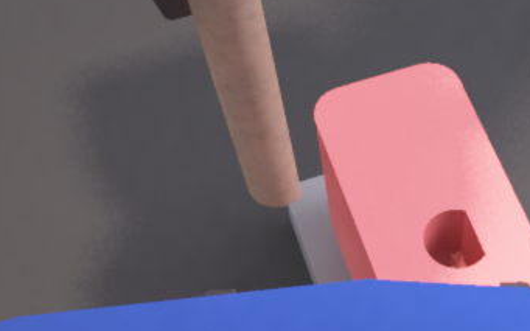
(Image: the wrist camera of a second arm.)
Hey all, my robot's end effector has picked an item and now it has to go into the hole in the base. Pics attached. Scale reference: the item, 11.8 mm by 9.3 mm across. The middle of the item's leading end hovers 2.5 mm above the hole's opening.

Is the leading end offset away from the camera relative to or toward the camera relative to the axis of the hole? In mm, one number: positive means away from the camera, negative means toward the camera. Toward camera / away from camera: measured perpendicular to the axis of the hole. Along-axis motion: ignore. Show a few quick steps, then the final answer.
Leading end at [277, 181], hole at [456, 238]
Gap along the axis ≈ 2.5 mm
Pushed straight in, it lands at [279, 188]
Its miss has a component of 62.0 px away from the camera
Scale that way ≈ 4.47 px/mm
Offset = 62.0 / 4.47 = 13.9 mm
Final answer: 13.9

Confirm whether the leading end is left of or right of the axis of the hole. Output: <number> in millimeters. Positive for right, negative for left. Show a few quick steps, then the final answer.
Leading end at [277, 181], hole at [456, 238]
Gap along the axis ≈ 2.5 mm
Pushed straight in, it lands at [279, 188]
Its miss has a component of 172.7 px left
Scale that way ≈ 5.17 px/mm
Offset = 172.7 / 5.17 = 33.4 mm
Final answer: -33.4
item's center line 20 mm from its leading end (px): [260, 113]
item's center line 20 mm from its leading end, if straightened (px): [260, 113]
